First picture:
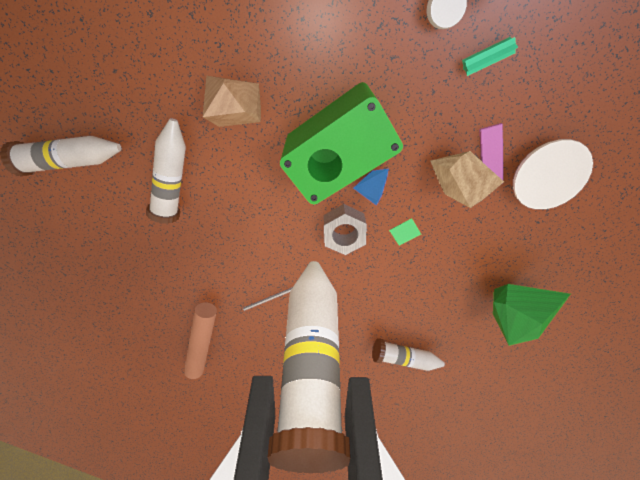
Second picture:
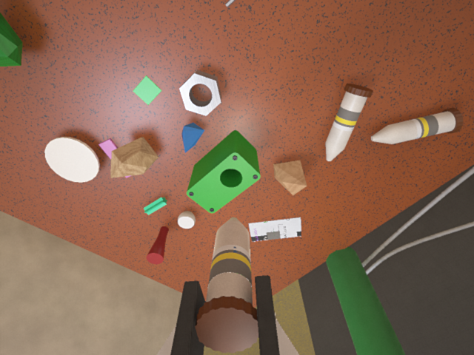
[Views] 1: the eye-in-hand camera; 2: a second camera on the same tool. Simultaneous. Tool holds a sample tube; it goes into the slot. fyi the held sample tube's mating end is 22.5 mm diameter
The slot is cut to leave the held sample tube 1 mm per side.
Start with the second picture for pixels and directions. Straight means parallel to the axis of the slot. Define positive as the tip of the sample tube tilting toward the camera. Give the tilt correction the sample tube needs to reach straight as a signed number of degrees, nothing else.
10
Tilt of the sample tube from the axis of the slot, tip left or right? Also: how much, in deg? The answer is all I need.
right, 1°
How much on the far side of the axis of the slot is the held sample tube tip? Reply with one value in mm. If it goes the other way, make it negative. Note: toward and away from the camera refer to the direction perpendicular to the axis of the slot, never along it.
-20.4
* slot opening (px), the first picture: [325, 166]
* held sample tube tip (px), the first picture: [314, 264]
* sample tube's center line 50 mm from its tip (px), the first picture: [311, 354]
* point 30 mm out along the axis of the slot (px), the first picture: [325, 183]
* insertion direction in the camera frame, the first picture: [0.00, -0.54, 0.84]
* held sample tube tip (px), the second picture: [233, 220]
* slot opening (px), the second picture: [231, 178]
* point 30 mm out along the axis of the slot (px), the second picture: [230, 194]
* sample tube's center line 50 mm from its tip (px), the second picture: [231, 267]
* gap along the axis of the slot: 89.1 mm
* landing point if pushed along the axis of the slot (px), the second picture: [234, 161]
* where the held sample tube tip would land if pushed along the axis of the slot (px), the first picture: [315, 191]
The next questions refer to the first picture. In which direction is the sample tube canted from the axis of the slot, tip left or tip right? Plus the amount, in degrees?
0°
